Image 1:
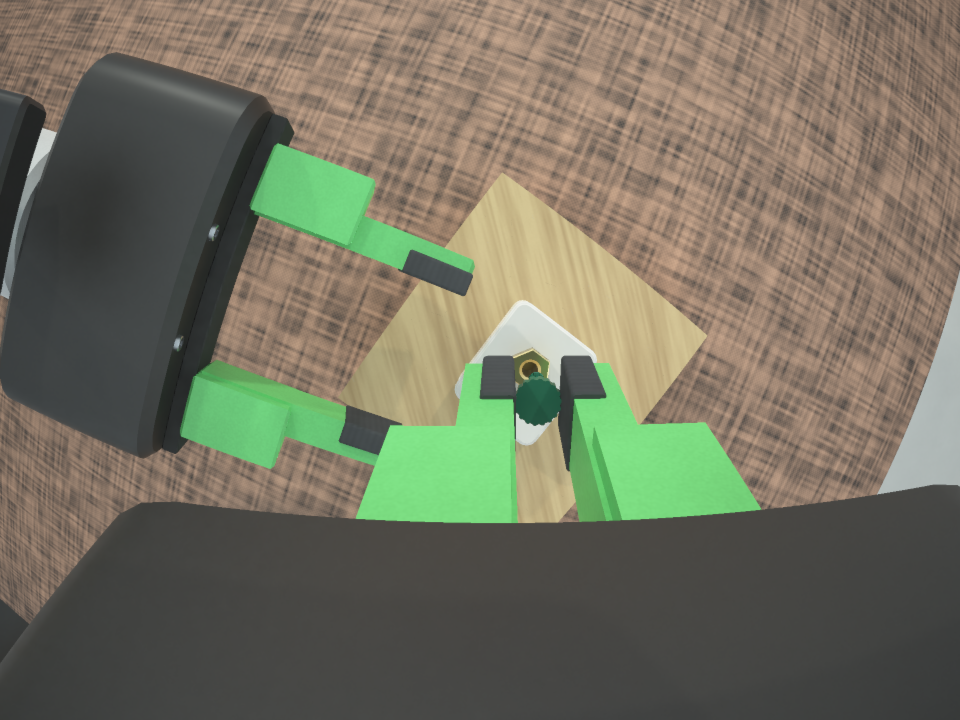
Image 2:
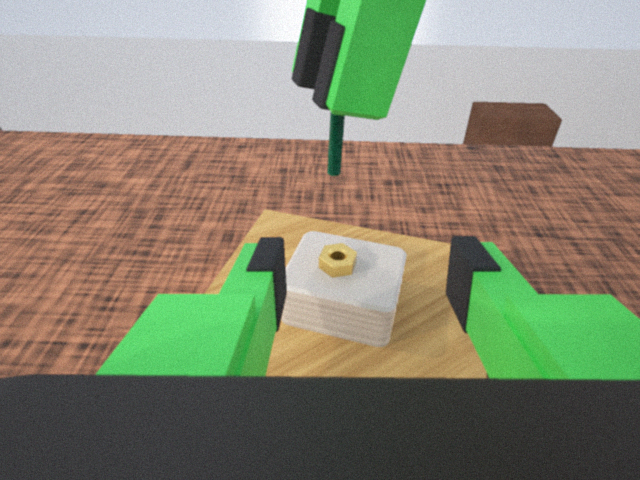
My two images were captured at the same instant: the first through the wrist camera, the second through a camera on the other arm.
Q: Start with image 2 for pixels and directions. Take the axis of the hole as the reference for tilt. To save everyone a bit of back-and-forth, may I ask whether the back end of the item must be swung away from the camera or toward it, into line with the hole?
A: Away
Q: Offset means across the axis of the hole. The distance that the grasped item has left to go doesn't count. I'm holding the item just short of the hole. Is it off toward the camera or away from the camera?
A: It's off toward the camera.
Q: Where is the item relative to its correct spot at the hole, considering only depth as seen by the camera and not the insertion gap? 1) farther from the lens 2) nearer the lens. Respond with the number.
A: 2
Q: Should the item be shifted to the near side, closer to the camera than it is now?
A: No
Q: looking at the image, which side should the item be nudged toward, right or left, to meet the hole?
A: right
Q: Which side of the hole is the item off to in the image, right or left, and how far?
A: Left, 2.9 mm
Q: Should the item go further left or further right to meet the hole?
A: right
